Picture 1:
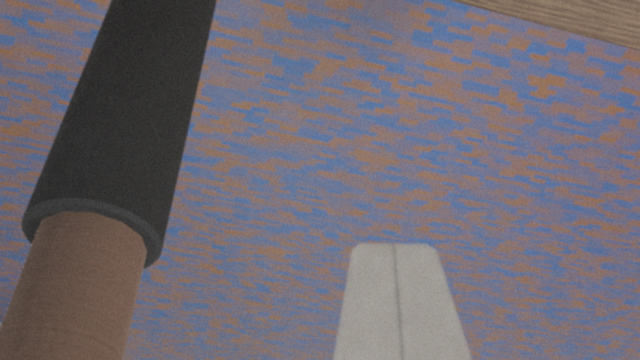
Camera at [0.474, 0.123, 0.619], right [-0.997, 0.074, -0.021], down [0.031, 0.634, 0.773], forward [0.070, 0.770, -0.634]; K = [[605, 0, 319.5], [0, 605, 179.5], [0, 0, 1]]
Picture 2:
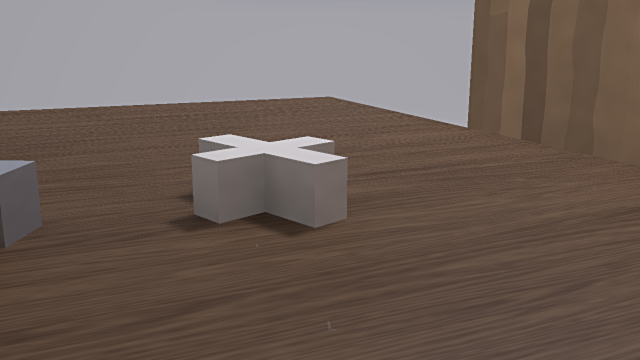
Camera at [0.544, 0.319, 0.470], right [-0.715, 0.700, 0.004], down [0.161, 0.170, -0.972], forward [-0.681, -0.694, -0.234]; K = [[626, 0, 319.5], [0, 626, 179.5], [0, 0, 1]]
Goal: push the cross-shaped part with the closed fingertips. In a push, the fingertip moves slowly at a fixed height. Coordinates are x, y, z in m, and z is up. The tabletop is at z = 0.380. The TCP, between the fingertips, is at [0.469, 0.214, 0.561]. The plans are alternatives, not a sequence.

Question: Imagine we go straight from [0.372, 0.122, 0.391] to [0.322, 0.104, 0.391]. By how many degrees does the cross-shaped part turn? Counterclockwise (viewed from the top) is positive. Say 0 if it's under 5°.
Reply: 39

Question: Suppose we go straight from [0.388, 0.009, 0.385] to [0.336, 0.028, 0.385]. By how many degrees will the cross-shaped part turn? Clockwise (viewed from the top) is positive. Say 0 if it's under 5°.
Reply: 24

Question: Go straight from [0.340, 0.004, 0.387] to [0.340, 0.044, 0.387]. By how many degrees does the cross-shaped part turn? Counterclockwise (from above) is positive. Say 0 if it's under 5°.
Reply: 0

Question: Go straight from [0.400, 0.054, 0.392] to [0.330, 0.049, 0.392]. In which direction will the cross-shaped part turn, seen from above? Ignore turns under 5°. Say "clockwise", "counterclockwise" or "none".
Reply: clockwise

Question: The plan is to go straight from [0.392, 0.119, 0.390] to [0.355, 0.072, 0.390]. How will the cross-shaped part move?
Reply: It slides, and turns clockwise by about 15° (seen from above).

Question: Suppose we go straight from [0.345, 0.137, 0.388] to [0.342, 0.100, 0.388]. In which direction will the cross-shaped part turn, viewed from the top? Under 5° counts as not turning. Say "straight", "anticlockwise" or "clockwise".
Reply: straight

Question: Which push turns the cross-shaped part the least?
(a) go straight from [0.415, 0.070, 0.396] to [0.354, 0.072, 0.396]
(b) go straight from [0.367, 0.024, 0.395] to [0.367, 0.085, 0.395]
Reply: (a)

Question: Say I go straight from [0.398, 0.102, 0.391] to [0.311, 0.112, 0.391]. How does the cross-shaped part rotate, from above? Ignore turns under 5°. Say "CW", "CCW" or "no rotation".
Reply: CCW

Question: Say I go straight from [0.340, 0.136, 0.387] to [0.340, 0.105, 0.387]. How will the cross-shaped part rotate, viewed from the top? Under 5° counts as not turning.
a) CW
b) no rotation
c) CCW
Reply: b

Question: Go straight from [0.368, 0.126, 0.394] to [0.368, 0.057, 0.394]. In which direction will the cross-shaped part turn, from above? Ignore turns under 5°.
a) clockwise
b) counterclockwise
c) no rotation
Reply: a

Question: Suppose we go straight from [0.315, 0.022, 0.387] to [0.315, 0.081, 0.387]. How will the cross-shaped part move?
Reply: It slides, and turns clockwise by about 30° (seen from above).

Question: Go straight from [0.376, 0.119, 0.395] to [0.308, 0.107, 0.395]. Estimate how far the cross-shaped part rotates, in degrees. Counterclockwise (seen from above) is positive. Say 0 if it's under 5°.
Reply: 49
